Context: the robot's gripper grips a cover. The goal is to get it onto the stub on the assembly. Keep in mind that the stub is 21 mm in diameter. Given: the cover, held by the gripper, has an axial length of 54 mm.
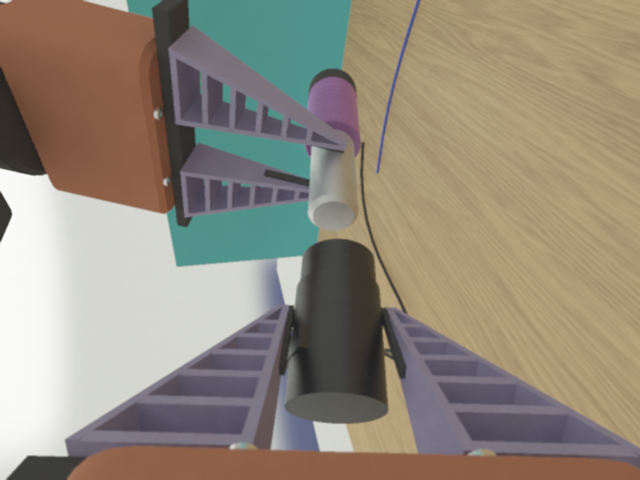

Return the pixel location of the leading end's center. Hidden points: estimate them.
(338, 261)
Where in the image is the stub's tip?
(333, 216)
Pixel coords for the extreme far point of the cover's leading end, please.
(338, 282)
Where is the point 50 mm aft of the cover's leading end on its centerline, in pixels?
(336, 394)
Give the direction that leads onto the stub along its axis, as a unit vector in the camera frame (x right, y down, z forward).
[0.02, -0.76, 0.65]
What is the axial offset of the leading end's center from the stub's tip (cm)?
2.0 cm
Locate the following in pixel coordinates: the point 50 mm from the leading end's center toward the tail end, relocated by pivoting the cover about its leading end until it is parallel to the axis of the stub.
(340, 393)
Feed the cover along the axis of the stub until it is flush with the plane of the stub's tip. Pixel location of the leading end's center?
(337, 223)
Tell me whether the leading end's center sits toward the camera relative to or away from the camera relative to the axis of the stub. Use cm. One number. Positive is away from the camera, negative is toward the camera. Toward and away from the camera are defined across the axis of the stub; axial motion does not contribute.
0.4
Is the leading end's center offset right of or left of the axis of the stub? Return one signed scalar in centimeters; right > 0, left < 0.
0.2
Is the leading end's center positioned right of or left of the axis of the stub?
Right
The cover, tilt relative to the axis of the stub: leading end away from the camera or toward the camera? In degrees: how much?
Toward, 1 degree
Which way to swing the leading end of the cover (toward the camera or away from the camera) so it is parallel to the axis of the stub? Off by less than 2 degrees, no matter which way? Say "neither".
neither
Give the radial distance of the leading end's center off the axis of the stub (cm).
0.4 cm
